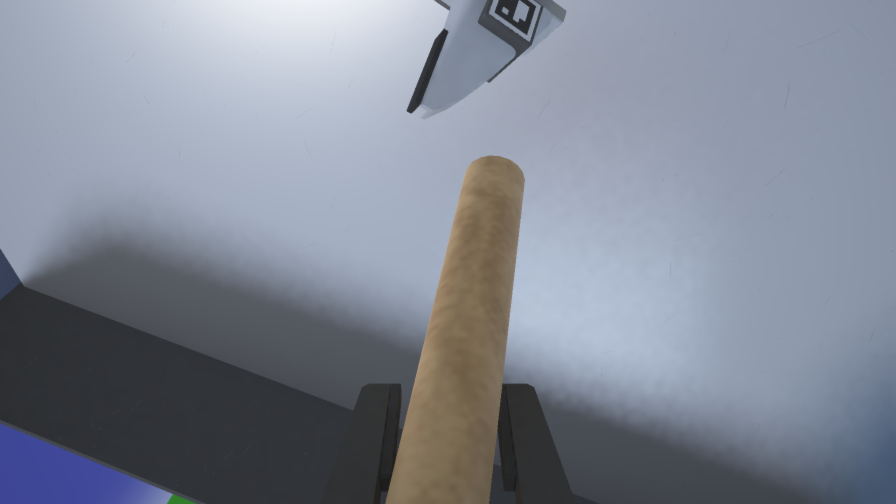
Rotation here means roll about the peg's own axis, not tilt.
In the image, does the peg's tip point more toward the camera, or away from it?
Away
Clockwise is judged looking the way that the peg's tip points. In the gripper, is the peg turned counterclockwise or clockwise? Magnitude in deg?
Clockwise, 8°
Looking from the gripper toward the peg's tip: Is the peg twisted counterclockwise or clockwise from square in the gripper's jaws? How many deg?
Clockwise, 8°
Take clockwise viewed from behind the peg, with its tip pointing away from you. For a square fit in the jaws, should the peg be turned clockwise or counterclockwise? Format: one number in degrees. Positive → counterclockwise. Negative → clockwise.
8
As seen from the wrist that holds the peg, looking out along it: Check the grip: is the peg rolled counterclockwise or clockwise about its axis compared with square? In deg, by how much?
Clockwise, 8°
